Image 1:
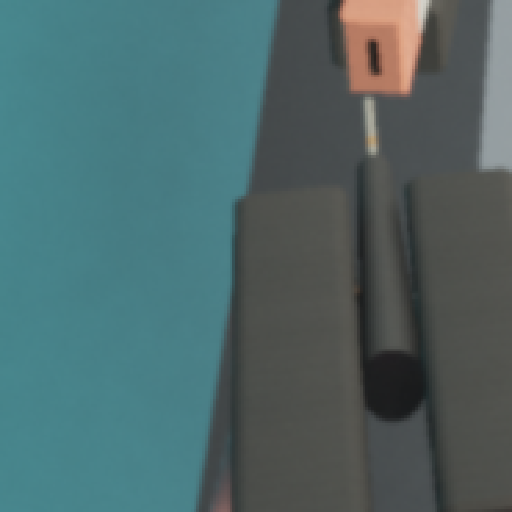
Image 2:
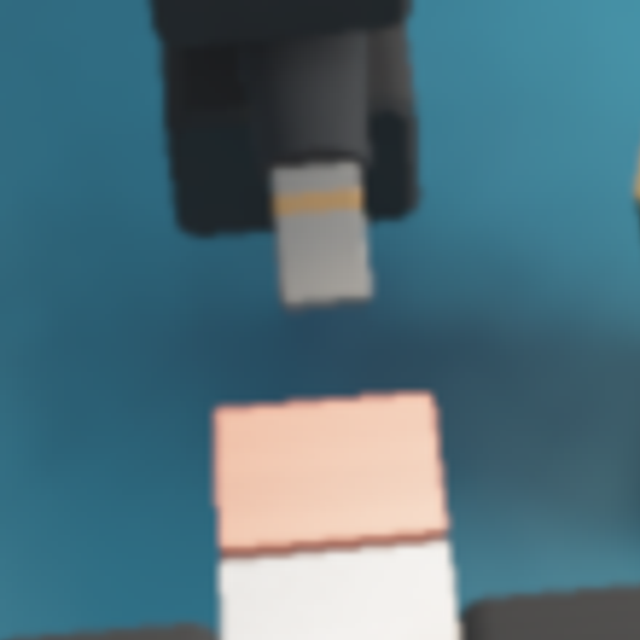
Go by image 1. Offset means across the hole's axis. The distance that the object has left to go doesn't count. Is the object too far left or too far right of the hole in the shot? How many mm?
Right, 1 mm

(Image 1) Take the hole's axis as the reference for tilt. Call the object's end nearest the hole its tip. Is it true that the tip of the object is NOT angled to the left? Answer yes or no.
no
